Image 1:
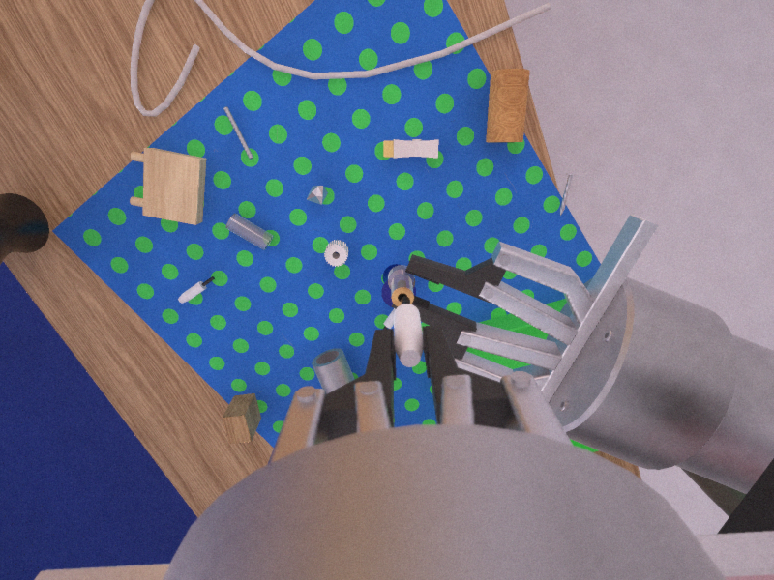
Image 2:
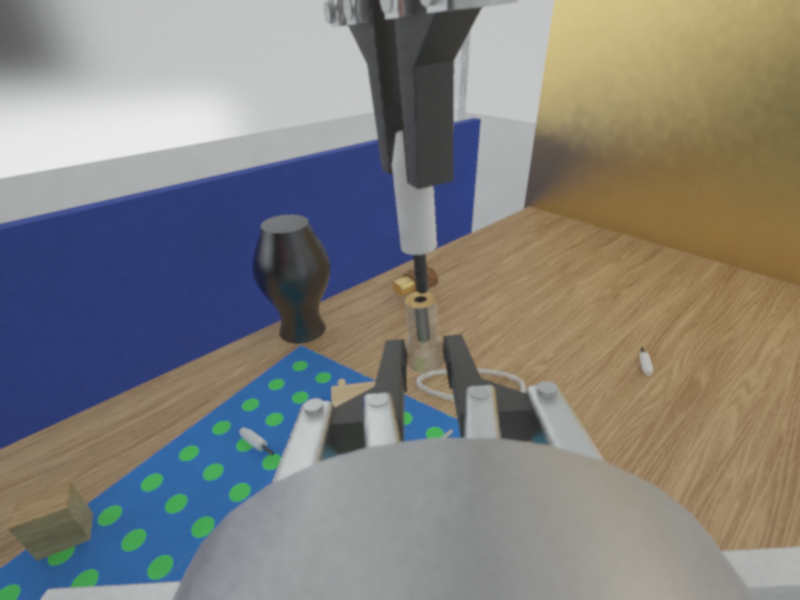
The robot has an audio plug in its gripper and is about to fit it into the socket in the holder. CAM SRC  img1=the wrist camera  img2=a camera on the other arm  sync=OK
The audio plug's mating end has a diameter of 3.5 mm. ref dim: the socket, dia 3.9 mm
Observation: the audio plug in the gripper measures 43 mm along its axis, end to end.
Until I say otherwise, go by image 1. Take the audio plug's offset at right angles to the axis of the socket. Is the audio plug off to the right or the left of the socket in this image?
The right

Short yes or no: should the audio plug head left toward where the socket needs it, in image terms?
Yes

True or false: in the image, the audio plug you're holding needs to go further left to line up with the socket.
True
